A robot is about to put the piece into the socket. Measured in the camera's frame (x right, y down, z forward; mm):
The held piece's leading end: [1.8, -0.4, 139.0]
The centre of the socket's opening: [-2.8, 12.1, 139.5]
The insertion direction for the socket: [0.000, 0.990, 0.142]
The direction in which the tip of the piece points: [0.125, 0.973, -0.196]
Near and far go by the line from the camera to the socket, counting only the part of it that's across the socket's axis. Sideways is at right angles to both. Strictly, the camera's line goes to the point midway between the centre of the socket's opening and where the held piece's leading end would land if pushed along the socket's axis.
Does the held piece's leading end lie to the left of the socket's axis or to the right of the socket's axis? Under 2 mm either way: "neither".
Right

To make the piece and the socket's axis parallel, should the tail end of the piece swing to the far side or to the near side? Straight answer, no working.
Near side

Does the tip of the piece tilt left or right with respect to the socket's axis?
Right

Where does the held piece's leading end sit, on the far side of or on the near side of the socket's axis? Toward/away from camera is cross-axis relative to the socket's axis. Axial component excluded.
Far side
